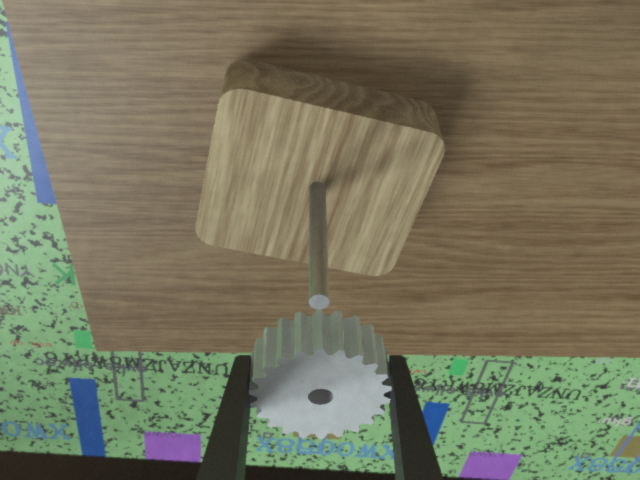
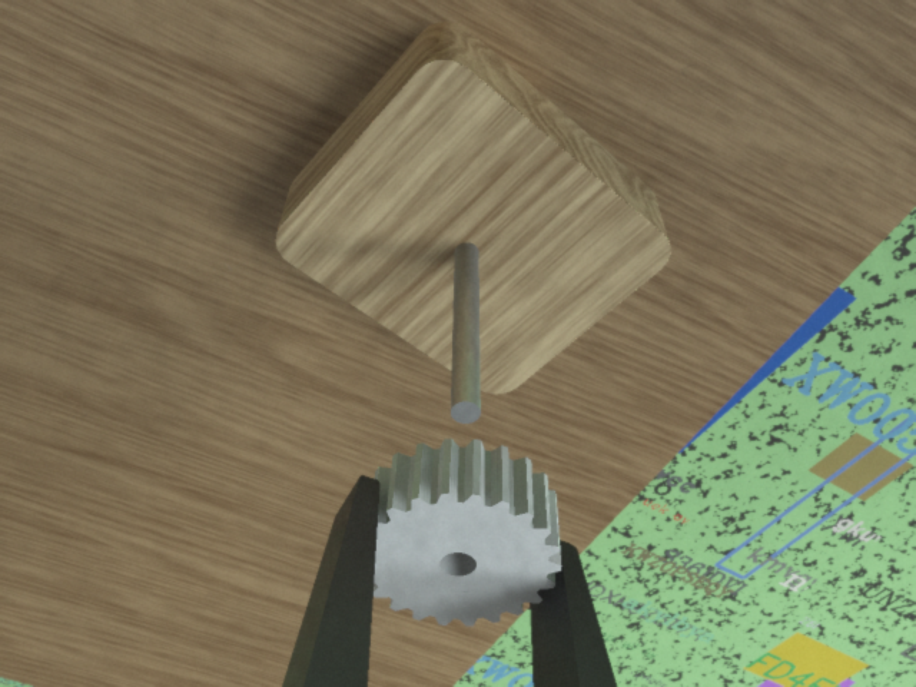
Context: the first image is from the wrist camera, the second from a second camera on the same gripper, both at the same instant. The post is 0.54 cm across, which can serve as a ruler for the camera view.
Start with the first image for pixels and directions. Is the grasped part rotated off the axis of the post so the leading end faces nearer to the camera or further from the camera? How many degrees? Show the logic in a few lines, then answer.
Leading end at [319, 357]
10 mm back along its center line: [320, 391]
If it were straight, that would be at [319, 391]
The difference has a component of 0.0 px further from the camera
At about 2.82 px/mm, that's 0.0 / 2.82 = 0.0 mm
Its tail end leans asin(0.0 / 10) = 0° that way
So: 0 degrees

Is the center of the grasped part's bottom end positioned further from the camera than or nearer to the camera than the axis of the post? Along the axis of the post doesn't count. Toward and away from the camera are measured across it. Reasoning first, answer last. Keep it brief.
The first image: leading end at [319, 357], post at [319, 302]
The second image: leading end at [460, 508], post at [465, 412]
Let g be the gap along the axis, d the offset away from the first image's camera, and s the offset to the right in the first image
s ≈ -0.2 mm
In the first image it looks 12.9 mm out along the axis: 0.7 g + 0.71 d = 12.9
In the second image it looks 15.7 mm out along the axis: 0.68 g - 0.66 d - 0.32 s = 15.7
Solving: g = 20.8 mm, d = -2.3 mm
So: Nearer
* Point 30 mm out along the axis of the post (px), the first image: [320, 395]
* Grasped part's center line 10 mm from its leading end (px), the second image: [458, 556]
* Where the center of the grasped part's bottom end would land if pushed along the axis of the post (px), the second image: [461, 421]
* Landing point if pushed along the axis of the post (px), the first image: [318, 295]
